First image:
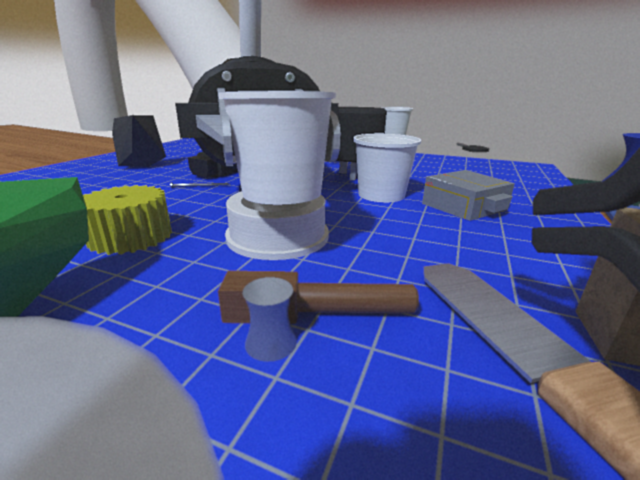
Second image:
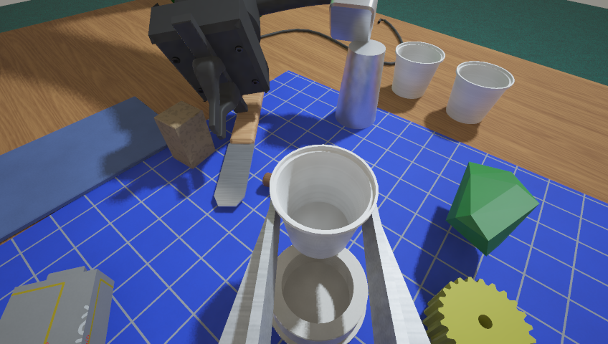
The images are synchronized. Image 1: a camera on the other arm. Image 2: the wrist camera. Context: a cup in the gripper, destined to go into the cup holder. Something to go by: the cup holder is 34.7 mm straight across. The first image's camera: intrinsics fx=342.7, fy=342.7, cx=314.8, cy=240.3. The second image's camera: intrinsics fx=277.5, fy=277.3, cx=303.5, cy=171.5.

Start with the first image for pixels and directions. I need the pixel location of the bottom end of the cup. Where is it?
(282, 193)
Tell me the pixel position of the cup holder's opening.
(276, 199)
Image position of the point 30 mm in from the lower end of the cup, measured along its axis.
(279, 117)
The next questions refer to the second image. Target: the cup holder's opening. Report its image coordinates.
(317, 283)
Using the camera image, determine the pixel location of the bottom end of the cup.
(319, 227)
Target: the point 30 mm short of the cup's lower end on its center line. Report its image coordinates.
(322, 195)
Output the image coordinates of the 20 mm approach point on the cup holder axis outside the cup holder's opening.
(319, 266)
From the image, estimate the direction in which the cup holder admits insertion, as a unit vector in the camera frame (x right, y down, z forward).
[0.00, 0.66, 0.75]
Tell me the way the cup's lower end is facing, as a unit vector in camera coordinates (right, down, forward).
[0.00, 0.61, 0.79]
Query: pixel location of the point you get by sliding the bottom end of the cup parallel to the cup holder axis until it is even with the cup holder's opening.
(318, 237)
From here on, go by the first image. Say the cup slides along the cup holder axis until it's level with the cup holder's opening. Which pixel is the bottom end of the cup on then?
(283, 217)
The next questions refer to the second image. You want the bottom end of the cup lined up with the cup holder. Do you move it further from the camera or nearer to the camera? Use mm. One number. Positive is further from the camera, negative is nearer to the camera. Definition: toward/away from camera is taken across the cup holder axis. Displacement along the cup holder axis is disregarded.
-24
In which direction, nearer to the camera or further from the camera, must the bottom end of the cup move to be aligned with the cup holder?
nearer
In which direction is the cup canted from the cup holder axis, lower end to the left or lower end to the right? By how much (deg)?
0 deg
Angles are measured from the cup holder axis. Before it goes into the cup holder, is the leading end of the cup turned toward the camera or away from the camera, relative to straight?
away
